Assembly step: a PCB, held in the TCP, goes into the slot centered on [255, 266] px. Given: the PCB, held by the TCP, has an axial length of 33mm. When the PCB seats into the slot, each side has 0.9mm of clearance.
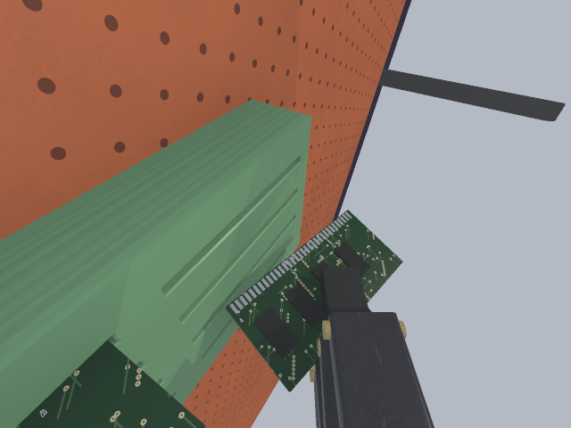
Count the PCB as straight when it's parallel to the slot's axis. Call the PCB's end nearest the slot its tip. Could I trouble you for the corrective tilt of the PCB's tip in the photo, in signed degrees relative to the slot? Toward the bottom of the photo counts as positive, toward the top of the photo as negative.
+20°
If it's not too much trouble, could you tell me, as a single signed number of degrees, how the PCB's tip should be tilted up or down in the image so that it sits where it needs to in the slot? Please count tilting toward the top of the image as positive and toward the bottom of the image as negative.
-20°
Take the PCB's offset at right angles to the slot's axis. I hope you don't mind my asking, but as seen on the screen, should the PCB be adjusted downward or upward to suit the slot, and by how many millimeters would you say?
Downward, 13 mm
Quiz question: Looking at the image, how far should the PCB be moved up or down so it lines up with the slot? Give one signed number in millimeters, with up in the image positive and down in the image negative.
-13 mm
